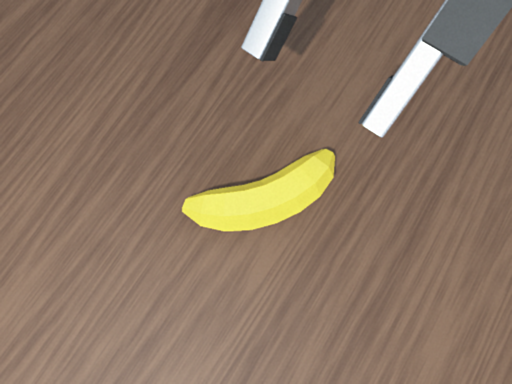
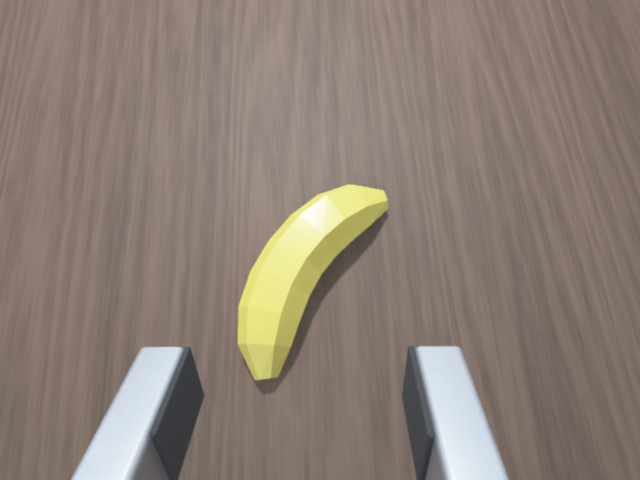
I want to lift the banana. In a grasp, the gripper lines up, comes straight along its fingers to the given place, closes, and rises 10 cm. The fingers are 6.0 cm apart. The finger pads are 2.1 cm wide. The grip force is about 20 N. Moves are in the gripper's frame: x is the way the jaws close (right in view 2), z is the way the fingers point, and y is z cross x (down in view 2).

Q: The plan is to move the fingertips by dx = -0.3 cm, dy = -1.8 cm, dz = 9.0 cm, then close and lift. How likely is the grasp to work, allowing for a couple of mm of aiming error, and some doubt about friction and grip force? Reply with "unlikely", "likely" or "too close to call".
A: unlikely

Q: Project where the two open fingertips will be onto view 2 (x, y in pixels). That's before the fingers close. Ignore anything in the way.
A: (239, 187) and (369, 185)

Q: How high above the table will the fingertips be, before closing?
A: 3.3 cm

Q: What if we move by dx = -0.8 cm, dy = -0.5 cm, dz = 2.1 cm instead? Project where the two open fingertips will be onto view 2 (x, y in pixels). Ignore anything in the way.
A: (190, 309) and (371, 308)

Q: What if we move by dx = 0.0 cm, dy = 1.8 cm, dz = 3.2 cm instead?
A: (231, 334) and (386, 334)
